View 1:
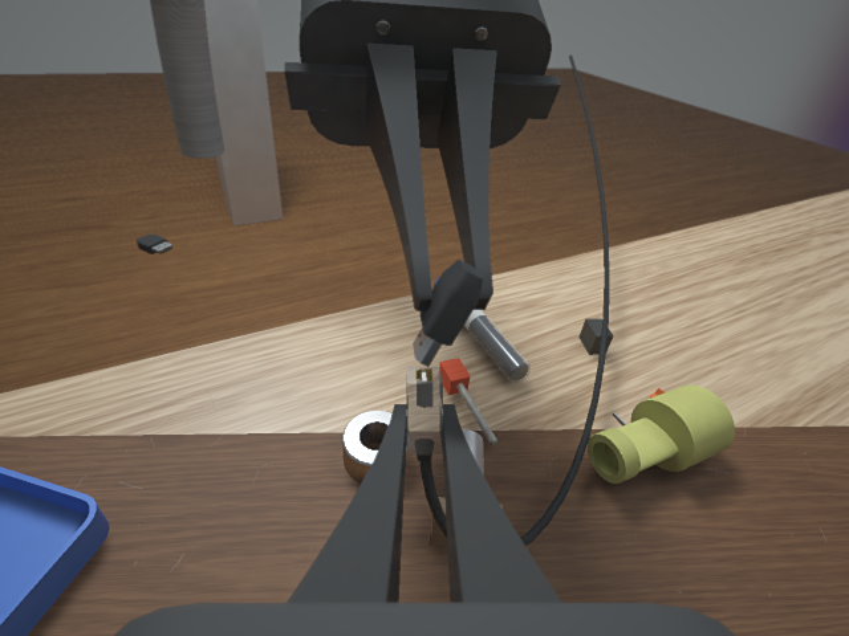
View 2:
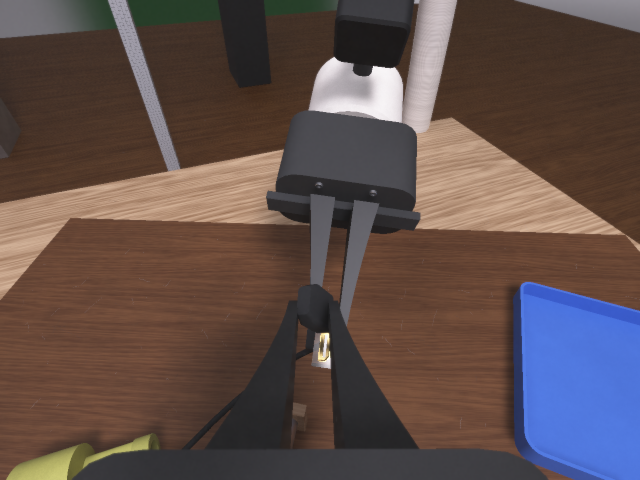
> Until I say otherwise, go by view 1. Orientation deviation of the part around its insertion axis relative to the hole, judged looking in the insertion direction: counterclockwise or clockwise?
counterclockwise
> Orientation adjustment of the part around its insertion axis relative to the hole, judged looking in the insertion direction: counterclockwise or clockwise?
clockwise
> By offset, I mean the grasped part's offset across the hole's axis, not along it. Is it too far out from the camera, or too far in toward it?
Too far in toward the camera, 13.6 mm.
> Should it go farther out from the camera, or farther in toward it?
Farther out from the camera, 13.6 mm.
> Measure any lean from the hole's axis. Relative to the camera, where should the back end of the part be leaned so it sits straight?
Away from the camera
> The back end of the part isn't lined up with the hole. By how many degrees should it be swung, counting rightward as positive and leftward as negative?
-29°
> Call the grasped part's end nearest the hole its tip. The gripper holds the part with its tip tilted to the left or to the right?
The tip is tilted to the left.
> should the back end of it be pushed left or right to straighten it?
left
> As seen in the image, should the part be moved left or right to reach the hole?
Right
